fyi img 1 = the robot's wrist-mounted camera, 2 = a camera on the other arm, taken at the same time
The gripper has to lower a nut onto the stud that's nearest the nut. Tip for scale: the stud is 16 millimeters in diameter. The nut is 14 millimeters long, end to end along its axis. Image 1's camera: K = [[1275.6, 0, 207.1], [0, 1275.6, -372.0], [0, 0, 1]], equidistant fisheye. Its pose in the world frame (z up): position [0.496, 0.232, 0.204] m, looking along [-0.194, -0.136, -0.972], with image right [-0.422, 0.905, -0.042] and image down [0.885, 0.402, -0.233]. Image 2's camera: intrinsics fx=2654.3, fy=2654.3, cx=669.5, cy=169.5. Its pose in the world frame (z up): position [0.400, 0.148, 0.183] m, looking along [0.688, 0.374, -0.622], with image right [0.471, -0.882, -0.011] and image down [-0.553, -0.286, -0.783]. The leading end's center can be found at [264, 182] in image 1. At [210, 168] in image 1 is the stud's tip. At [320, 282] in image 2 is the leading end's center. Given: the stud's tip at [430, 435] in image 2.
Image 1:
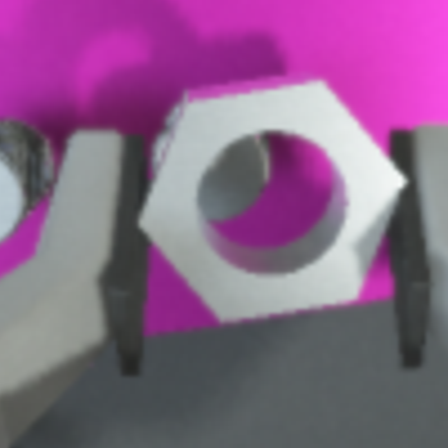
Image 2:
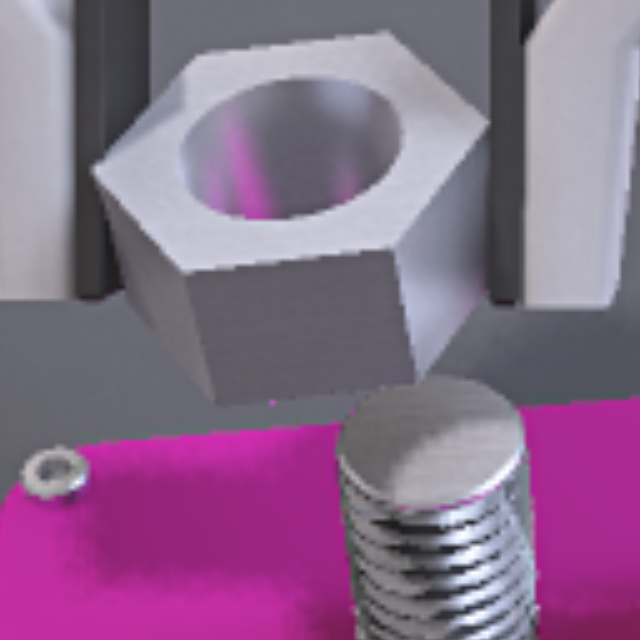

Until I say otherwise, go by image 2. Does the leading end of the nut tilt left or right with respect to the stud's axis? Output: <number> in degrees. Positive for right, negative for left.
4

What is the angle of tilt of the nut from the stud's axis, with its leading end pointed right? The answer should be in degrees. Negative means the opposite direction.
4

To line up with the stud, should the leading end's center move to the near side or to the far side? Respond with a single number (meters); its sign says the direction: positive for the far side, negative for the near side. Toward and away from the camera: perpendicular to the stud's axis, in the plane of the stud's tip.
0.0000
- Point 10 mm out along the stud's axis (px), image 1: [206, 183]
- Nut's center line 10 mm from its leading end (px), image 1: [270, 197]
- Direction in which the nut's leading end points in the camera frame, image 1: [-0.02, 0.25, 0.97]
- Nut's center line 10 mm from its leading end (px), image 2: [298, 183]
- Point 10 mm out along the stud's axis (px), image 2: [422, 344]
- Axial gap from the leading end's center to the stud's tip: 0.0176 m
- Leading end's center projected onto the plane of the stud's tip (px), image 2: [340, 446]
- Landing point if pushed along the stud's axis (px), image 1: [264, 157]

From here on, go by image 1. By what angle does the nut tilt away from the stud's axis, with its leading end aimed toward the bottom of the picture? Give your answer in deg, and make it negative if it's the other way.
1
